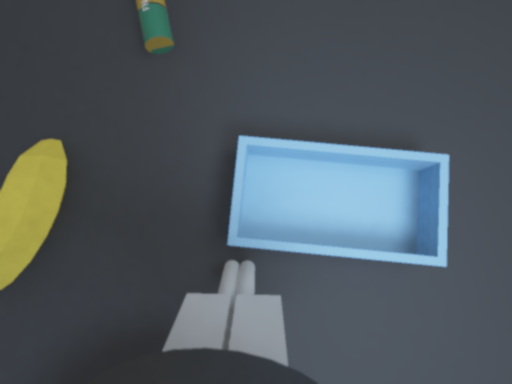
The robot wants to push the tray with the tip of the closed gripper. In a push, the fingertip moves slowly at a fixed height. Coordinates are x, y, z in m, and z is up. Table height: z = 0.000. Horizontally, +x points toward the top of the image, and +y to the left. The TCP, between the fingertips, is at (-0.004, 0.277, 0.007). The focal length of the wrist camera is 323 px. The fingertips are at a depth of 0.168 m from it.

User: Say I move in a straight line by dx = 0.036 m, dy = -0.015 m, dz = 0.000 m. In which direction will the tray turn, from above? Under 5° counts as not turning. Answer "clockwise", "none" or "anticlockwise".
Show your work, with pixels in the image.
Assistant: The push goes from (239, 275) to (267, 206).
In the image, it goes mostly up.
The center of mass is at (332, 202).
The push's line passes left of the center of mass.
Pushing up, left of the center of mass, turns it clockwise.
Answer: clockwise

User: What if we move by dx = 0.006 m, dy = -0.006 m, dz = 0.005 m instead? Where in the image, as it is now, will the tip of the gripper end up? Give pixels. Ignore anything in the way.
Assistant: (251, 265)

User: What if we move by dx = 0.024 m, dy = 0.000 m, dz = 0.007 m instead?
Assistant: (239, 229)

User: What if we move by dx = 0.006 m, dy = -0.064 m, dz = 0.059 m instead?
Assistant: (418, 281)
